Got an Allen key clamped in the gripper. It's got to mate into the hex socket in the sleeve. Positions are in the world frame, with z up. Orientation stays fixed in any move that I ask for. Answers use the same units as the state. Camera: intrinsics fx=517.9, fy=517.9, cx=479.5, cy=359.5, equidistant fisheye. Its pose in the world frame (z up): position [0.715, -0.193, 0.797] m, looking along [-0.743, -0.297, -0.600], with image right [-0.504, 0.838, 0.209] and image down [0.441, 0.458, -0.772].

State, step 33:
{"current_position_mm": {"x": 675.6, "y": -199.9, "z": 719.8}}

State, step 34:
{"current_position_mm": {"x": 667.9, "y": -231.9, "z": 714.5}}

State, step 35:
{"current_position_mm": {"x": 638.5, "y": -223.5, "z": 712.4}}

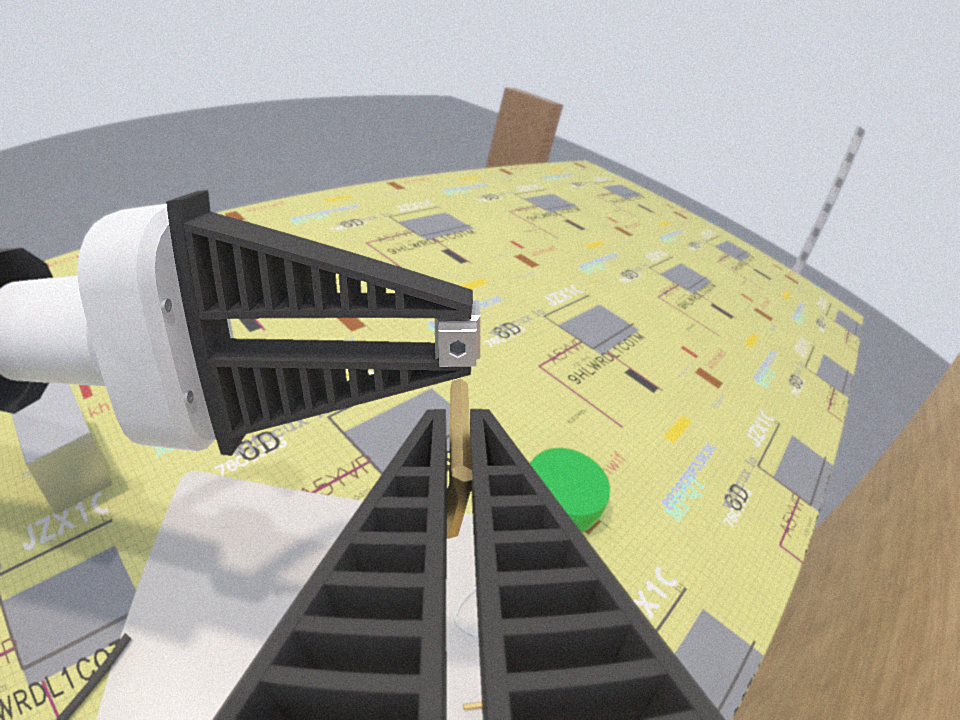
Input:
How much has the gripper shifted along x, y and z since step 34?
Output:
{"x": -29.4, "y": 8.4, "z": -2.1}

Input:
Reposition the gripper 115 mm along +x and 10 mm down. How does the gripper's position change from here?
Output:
{"x": 115.0, "y": 0.0, "z": -10.0}

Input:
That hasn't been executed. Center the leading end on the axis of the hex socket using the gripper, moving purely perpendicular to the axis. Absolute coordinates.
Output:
{"x": 638.6, "y": -223.8, "z": 712.8}
